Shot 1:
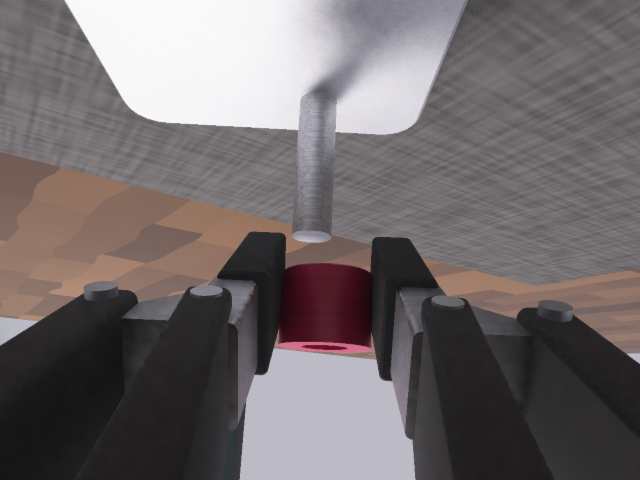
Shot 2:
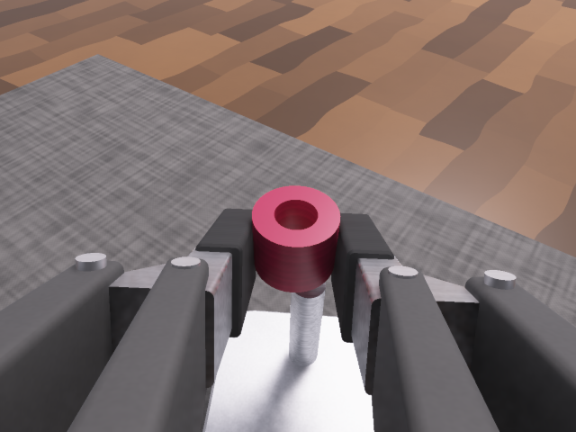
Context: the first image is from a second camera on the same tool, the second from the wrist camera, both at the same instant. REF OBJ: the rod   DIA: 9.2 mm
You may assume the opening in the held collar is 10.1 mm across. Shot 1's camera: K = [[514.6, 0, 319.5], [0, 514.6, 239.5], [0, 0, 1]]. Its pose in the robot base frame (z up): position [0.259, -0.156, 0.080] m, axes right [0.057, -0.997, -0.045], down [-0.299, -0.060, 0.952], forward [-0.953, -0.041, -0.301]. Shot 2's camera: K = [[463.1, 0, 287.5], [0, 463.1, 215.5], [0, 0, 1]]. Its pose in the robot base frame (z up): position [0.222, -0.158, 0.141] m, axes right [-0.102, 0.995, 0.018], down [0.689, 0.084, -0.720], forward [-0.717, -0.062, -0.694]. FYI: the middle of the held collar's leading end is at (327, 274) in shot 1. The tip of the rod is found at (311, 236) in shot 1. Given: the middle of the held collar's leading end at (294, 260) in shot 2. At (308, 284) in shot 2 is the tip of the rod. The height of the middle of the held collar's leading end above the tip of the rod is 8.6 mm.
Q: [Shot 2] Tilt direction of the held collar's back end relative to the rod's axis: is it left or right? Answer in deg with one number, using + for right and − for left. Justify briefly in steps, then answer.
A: Leading end at (294, 260)
10 mm back along its center line: (295, 233)
If it were straight, that would be at (295, 233)
The difference has a component of 0.0 px right
At about 4.2 px/mm, that's 0.0 / 4.2 = 0.0 mm
Its back end leans asin(0.0 / 10) = 0° that way
Answer: 0
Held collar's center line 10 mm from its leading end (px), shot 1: (325, 318)
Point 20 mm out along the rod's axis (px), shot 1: (306, 323)
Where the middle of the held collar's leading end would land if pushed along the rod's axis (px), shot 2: (293, 282)
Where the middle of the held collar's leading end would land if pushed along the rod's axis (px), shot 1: (329, 238)
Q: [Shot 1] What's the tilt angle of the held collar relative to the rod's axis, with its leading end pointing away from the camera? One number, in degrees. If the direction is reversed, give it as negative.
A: 0
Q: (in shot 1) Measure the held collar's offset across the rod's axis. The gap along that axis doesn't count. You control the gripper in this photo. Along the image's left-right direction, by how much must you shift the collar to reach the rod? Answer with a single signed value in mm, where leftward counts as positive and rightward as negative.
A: +4.1 mm
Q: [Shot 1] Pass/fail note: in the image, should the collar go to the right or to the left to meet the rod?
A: To the left
